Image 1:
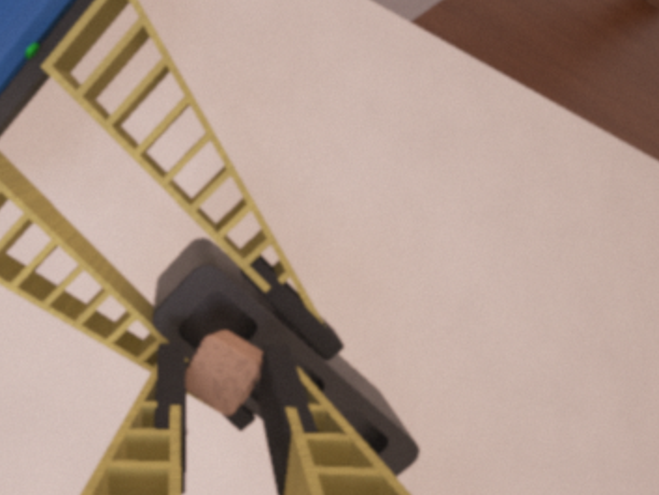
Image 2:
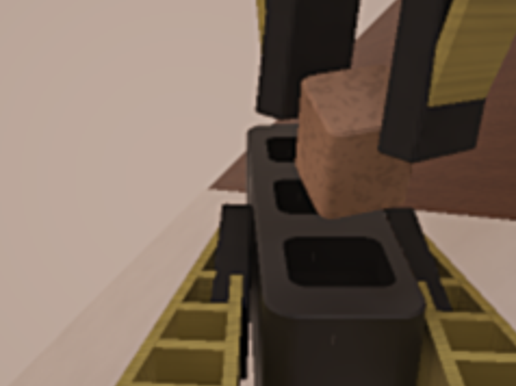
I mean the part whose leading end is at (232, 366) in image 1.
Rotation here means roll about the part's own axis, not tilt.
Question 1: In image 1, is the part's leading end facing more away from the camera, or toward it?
away
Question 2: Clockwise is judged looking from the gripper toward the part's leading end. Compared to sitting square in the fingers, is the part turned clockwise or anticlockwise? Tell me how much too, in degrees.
clockwise, 30 deg
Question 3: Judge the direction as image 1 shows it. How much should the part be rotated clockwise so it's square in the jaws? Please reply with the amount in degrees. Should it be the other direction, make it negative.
-30
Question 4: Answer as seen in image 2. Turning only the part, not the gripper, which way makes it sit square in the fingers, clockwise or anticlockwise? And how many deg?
anticlockwise, 30 deg
